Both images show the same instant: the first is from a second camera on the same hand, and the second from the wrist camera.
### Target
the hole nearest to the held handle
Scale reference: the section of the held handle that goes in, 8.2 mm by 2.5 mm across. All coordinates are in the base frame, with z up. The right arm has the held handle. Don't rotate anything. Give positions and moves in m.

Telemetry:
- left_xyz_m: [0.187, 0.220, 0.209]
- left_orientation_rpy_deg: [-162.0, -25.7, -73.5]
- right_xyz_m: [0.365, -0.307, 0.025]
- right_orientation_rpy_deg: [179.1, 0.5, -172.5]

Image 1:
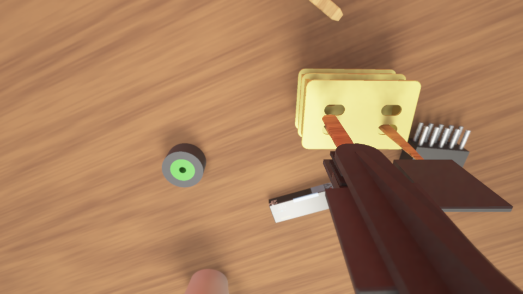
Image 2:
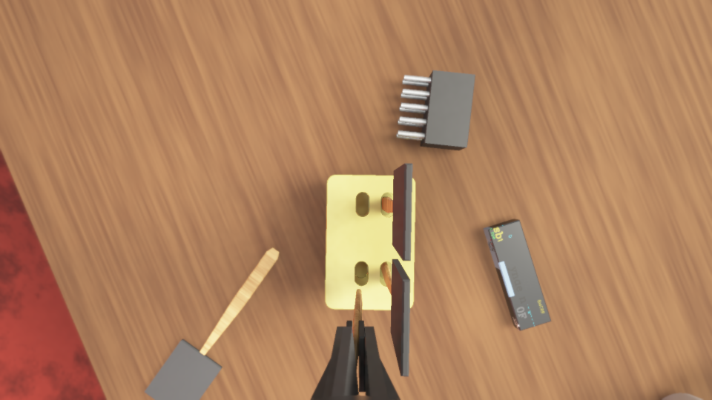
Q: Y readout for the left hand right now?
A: 0.220

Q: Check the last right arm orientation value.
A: [179.1, 0.5, -172.5]

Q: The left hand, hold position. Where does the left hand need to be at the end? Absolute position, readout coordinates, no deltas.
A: [0.187, 0.220, 0.209]
